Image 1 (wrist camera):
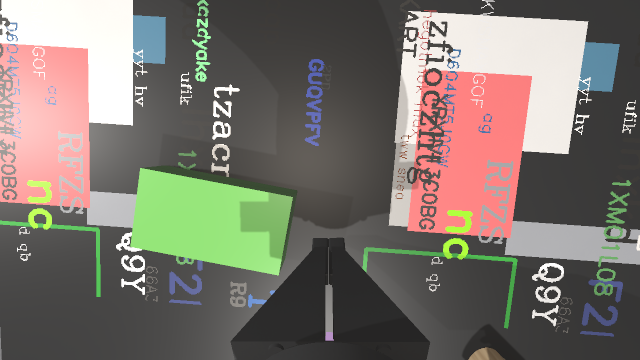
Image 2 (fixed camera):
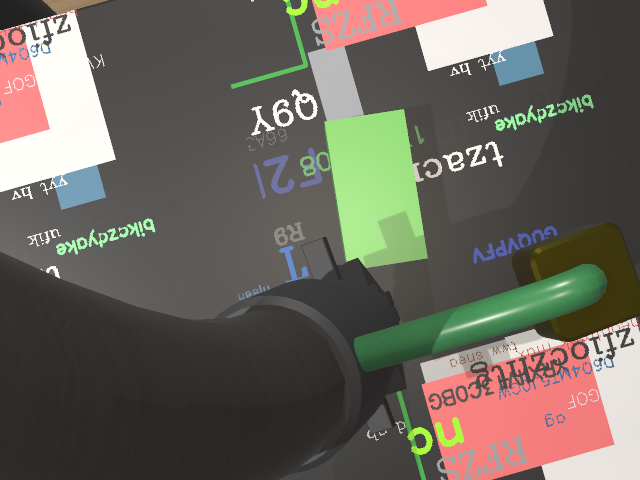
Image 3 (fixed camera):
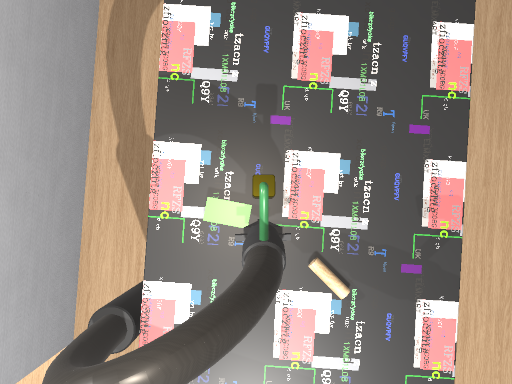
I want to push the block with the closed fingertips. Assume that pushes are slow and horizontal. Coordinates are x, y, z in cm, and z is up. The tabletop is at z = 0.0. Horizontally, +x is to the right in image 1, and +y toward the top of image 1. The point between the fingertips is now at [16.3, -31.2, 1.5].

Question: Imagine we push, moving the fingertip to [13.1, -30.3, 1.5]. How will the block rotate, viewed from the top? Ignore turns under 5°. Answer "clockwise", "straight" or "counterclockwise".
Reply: straight
